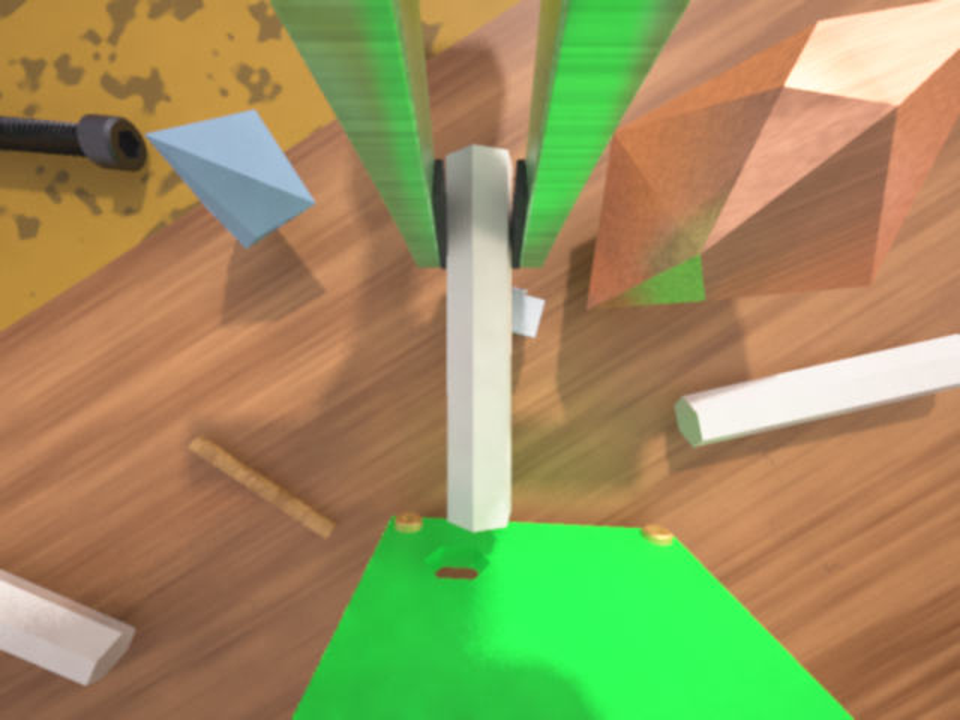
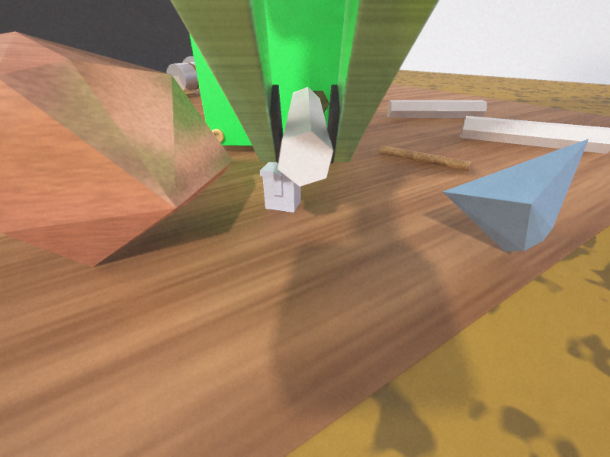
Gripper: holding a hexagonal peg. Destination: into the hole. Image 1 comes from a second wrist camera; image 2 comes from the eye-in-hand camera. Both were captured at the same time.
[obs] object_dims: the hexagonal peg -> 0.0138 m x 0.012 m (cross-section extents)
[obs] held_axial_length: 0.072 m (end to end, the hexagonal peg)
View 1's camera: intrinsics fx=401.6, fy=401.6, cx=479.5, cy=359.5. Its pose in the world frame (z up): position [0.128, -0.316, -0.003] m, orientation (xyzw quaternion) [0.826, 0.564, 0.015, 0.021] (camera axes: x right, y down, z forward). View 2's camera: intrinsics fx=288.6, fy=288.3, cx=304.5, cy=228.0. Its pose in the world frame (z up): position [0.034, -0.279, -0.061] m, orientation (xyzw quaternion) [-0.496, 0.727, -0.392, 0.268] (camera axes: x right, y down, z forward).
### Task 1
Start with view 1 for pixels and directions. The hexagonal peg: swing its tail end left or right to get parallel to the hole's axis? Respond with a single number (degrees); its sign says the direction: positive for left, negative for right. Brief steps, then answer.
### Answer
Leading end at [480, 516]
50 mm back along its center line: [480, 274]
If it were straight, that would be at [492, 275]
The difference has a component of 12.6 px left
At about 4.94 px/mm, that's 12.6 / 4.94 = 2.6 mm
Its tail end leans asin(2.6 / 50) = 3° that way, so its leading end points right
Answer: -3

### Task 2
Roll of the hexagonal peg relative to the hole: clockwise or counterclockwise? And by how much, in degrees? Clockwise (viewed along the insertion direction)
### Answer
19° counterclockwise

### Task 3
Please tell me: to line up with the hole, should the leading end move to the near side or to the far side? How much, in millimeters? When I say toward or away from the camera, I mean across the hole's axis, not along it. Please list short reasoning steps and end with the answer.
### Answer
Leading end at [480, 516], hole at [457, 561]
Gap along the axis ≈ 11.4 mm
Pushed straight in, it lands at [477, 569]
Its miss has a component of 6.8 px to the near side
Scale that way ≈ 2.64 px/mm
Offset = 6.8 / 2.64 = 2.6 mm
Answer: 2.6 mm to the far side
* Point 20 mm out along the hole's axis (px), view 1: [461, 470]
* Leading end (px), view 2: [304, 103]
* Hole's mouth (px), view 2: [315, 105]
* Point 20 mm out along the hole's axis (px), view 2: [314, 114]
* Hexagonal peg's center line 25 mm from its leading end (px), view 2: [304, 115]
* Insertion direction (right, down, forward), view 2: [0.05, -0.55, 0.83]
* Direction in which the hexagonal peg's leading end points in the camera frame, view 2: [0.00, -0.55, 0.84]
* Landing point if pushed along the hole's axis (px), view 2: [306, 99]

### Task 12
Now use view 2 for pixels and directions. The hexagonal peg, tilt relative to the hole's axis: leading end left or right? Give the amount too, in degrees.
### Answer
3° left

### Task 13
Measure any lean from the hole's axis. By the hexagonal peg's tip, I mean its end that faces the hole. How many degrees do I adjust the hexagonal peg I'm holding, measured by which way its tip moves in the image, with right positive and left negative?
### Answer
3°
